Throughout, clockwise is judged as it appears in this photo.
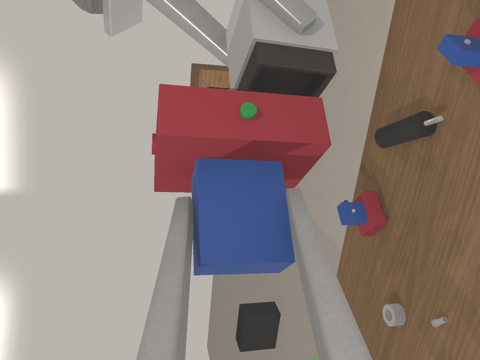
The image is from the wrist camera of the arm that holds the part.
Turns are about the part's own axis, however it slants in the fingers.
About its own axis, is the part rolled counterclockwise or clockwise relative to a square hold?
clockwise
